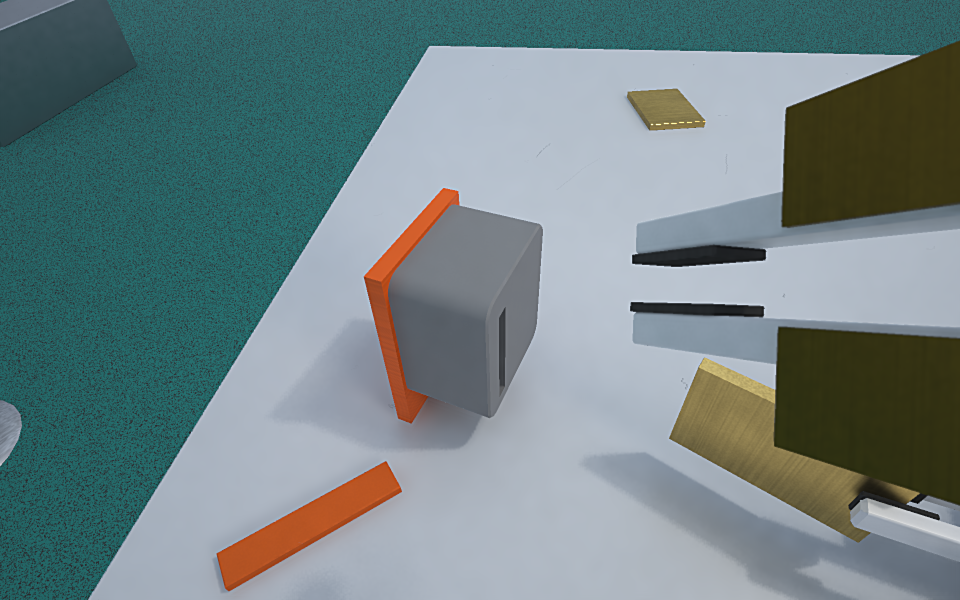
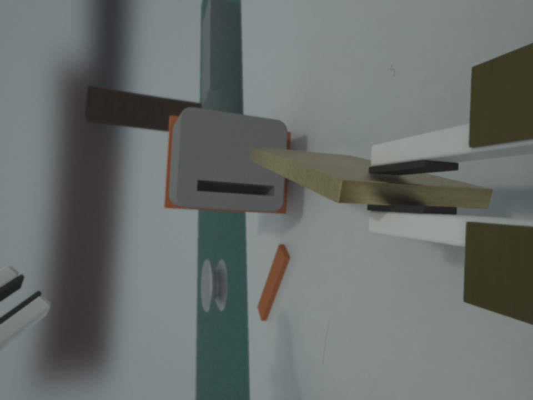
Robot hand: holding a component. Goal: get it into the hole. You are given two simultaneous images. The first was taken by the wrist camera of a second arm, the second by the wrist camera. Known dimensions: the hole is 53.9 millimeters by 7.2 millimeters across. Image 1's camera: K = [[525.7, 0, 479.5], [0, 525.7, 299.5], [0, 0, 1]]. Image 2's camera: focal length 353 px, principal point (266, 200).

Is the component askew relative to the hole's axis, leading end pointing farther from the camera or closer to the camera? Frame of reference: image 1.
farther
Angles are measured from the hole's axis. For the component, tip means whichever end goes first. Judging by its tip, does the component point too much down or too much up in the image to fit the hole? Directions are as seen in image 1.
up
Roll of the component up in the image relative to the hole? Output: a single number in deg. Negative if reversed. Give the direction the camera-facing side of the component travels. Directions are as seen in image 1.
-1
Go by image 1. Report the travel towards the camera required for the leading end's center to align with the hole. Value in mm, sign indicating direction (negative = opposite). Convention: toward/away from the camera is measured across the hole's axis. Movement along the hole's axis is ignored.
16
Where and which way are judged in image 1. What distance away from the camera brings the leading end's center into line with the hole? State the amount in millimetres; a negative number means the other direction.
-16
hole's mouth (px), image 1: (502, 355)
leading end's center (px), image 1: (685, 400)
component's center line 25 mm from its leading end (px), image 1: (745, 431)
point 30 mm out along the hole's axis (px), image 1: (567, 376)
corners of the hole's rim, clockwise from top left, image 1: (505, 306), (505, 386), (499, 397), (498, 318)
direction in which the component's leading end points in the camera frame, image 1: [-0.79, -0.41, 0.45]
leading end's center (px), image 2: (303, 157)
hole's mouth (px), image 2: (237, 188)
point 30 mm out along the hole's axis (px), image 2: (251, 187)
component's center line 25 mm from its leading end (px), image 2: (328, 165)
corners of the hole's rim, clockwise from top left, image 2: (197, 179), (274, 185), (274, 196), (196, 190)
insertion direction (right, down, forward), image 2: [-0.35, -0.01, 0.94]
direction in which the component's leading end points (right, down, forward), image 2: [-0.33, -0.25, 0.91]
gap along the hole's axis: 78 mm
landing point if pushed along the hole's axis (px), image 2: (252, 168)
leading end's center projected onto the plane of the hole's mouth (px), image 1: (513, 347)
